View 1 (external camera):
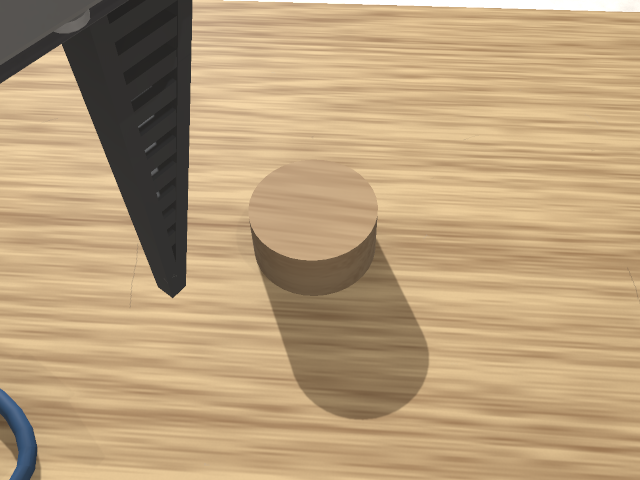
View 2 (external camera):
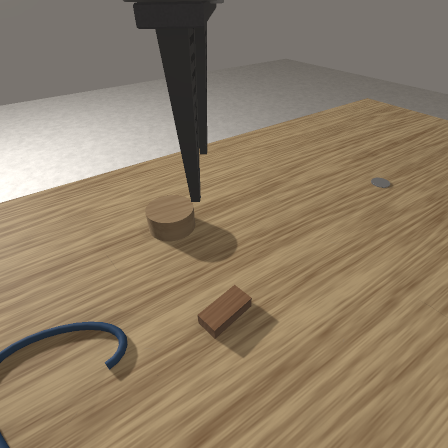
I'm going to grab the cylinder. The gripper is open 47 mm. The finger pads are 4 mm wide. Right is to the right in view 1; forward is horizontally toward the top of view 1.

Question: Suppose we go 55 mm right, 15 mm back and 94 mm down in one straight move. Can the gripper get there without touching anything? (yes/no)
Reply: yes
